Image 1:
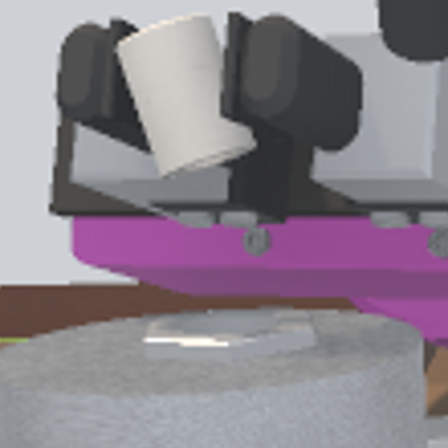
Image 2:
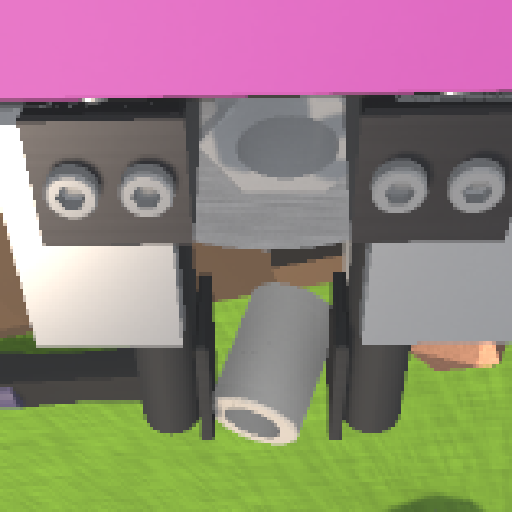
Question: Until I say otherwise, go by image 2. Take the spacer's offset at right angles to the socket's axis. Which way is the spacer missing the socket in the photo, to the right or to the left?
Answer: It's missing it to the right.

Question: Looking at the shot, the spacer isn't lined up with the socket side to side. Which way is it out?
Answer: Right

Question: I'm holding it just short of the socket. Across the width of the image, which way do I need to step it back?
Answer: To the left.

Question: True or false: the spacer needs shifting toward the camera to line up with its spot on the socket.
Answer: True

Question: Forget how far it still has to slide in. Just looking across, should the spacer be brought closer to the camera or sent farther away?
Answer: closer

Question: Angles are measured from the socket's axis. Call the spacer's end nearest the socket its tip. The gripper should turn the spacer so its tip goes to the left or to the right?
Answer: So the tip goes to the left.

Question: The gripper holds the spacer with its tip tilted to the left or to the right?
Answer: The tip is tilted to the right.
